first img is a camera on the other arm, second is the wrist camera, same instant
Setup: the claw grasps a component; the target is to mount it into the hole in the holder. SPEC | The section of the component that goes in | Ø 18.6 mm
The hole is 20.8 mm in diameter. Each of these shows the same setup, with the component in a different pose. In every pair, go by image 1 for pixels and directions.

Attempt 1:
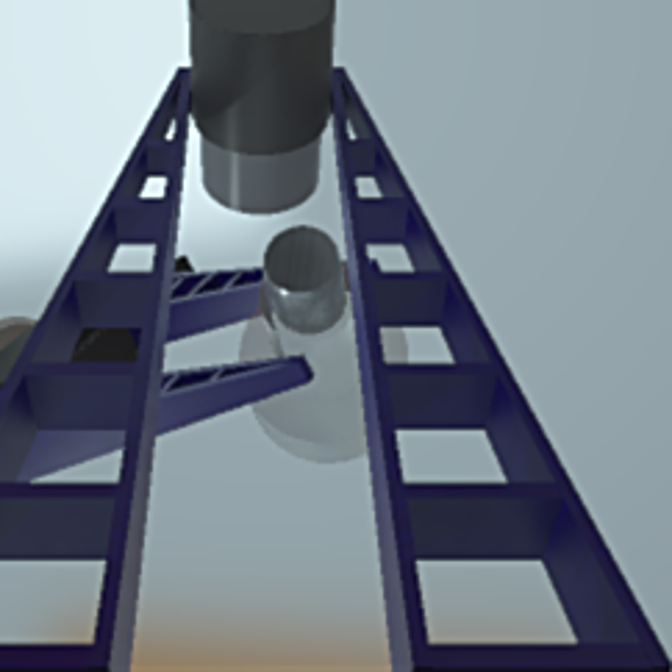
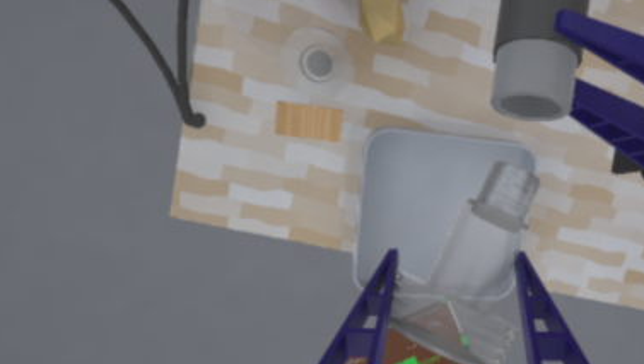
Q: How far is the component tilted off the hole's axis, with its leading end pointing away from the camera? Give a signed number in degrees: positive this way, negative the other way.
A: -15
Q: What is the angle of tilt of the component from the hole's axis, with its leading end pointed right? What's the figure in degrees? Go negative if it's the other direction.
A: -9

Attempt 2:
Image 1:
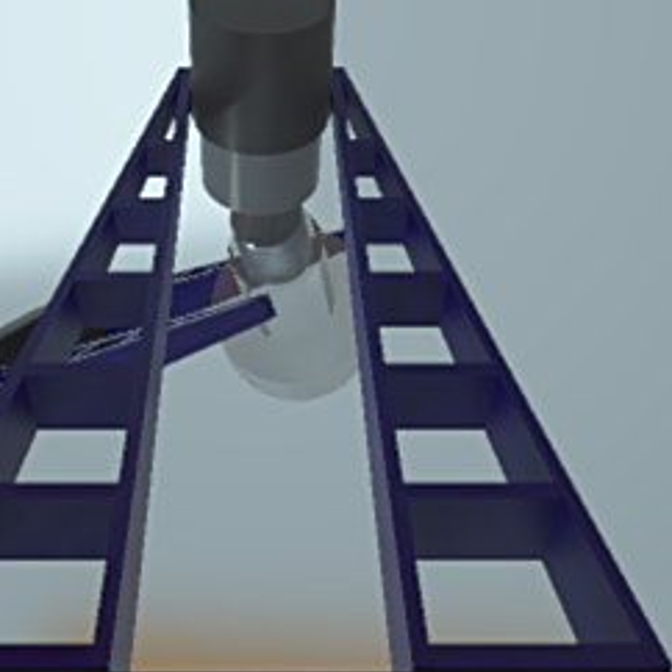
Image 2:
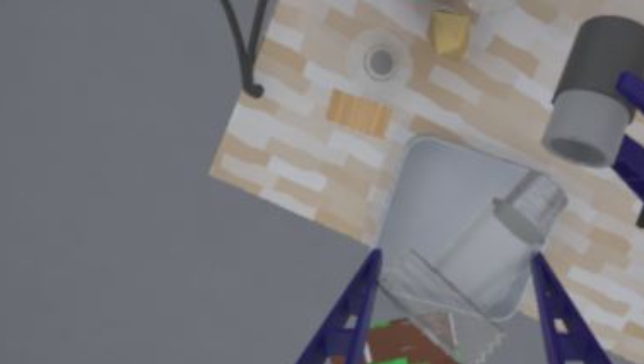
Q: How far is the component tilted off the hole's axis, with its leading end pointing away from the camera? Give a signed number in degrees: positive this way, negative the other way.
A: -19
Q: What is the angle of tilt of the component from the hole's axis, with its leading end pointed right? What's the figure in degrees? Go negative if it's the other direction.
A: -9

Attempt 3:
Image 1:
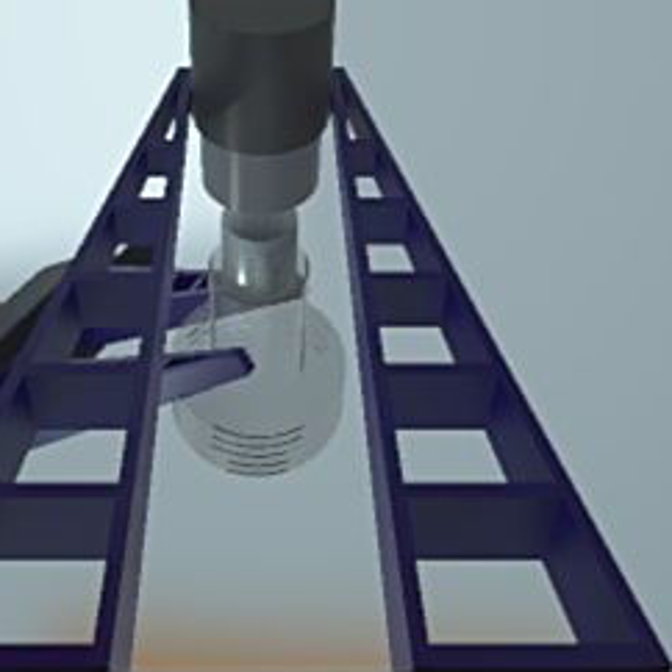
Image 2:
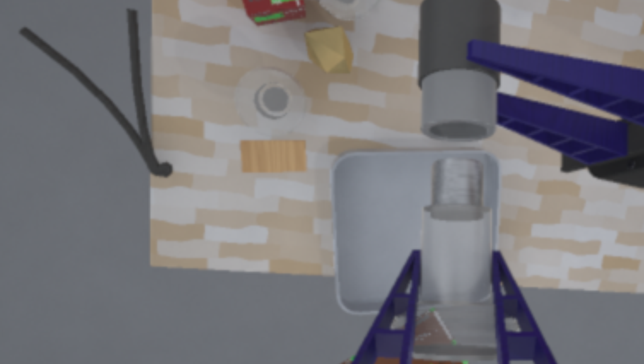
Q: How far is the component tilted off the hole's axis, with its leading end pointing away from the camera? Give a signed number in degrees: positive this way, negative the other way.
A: 0
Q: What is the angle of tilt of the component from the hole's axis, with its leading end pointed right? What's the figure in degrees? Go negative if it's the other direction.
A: 0

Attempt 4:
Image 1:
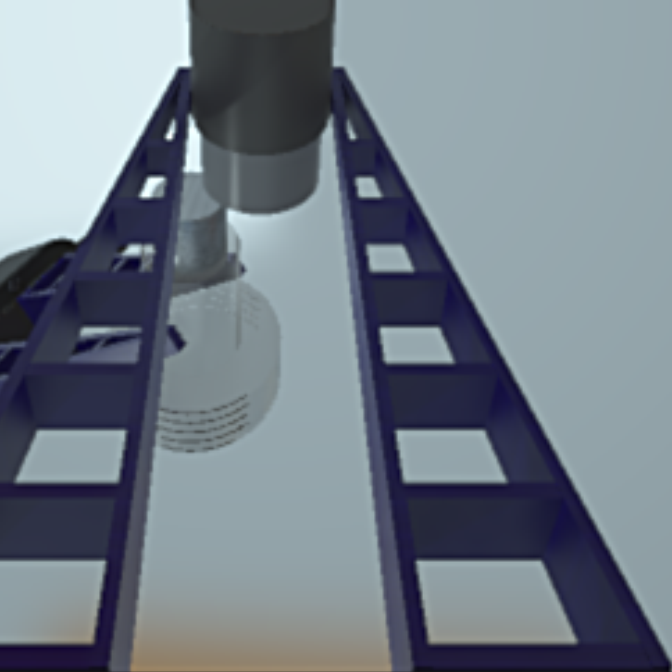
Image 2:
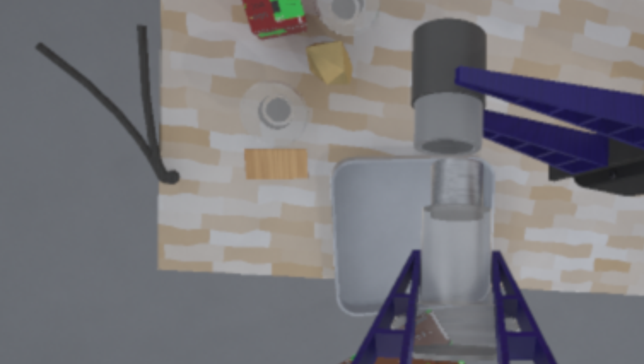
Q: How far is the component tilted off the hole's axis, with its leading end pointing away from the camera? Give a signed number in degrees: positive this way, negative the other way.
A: 0
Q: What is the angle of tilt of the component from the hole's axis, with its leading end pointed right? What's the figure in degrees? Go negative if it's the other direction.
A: 0

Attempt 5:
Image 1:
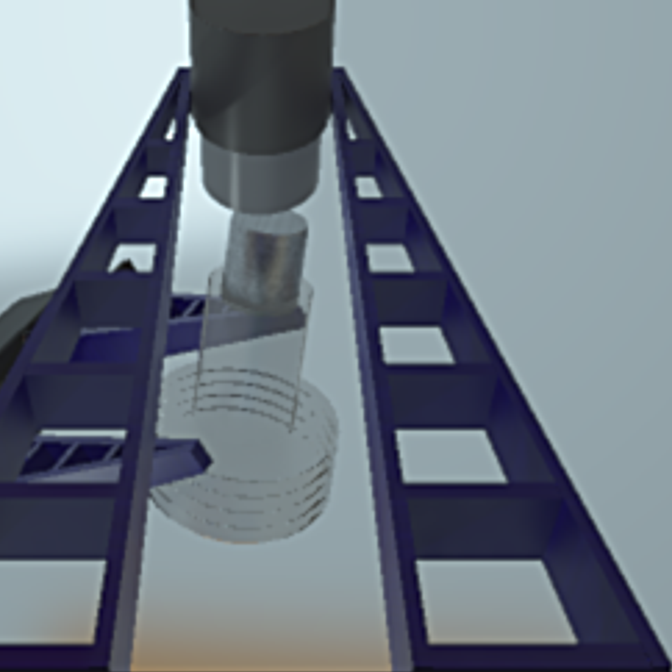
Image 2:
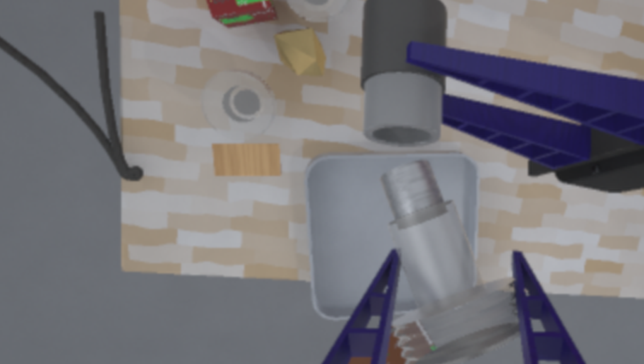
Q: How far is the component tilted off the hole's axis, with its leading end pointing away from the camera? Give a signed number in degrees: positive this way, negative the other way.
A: 21
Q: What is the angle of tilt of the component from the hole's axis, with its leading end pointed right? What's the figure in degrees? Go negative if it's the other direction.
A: 7
